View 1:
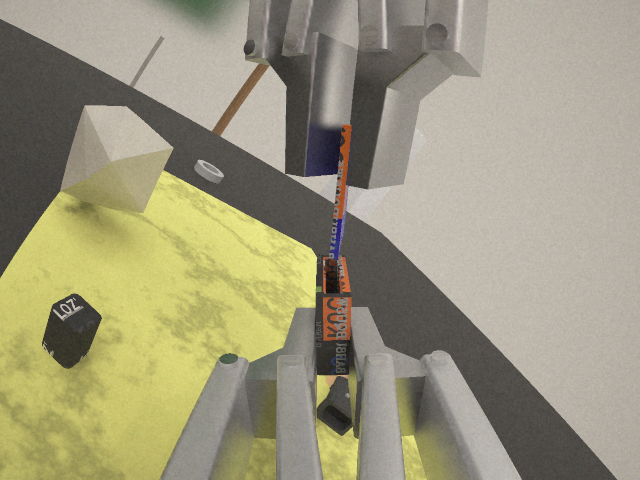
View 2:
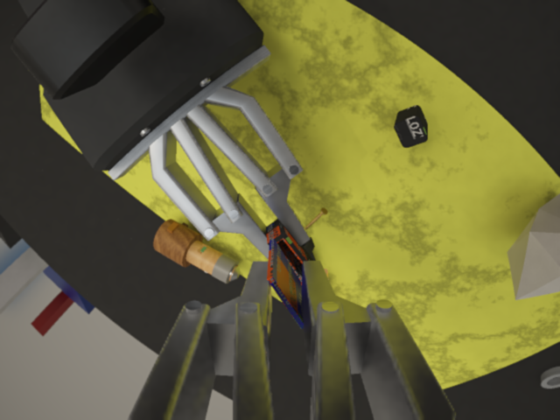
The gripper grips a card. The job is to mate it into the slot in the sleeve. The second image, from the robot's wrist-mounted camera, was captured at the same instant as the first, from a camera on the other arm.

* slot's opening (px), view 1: (332, 273)
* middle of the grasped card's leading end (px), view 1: (337, 244)
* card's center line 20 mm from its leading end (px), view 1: (344, 171)
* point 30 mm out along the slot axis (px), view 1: (331, 175)
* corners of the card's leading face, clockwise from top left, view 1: (336, 232), (343, 233), (337, 260), (329, 259)
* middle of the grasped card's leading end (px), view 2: (285, 261)
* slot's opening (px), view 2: (295, 262)
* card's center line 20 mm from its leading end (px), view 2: (286, 286)
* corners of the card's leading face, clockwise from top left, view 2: (269, 240), (274, 238), (301, 281), (296, 283)
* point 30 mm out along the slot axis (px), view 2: (304, 293)
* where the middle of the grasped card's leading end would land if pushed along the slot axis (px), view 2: (283, 251)
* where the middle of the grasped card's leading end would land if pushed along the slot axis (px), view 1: (336, 284)

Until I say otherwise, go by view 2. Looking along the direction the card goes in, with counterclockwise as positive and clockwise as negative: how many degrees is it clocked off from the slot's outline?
-7°

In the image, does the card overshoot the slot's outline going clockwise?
Yes.

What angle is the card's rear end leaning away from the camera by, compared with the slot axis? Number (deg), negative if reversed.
3

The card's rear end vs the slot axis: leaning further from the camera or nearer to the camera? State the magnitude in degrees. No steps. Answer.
3° further

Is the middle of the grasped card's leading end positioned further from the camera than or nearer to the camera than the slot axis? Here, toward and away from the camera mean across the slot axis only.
nearer

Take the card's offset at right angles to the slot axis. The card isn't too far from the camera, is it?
No, it isn't.

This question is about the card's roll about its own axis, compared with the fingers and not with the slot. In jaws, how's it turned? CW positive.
-29°

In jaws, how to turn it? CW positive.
+29°

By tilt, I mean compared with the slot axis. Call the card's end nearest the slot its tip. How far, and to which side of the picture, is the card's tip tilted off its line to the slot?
5° to the right
